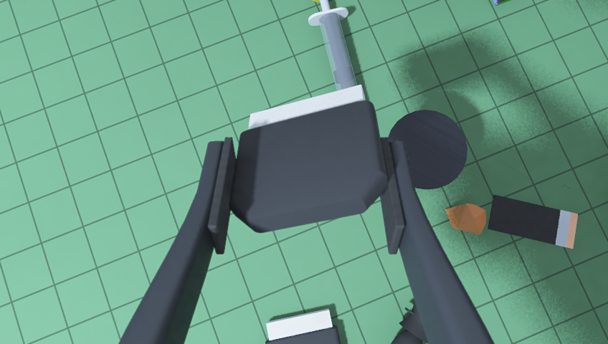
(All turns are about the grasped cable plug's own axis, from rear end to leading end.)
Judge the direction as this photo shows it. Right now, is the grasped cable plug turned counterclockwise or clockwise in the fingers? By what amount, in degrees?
Counterclockwise, 18°
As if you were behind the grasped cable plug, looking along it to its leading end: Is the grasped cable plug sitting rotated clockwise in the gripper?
No
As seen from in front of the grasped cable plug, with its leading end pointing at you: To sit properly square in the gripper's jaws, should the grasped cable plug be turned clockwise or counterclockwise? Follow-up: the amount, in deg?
Counterclockwise, 18°
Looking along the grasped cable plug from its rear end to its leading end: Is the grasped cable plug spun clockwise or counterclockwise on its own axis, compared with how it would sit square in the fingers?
Counterclockwise
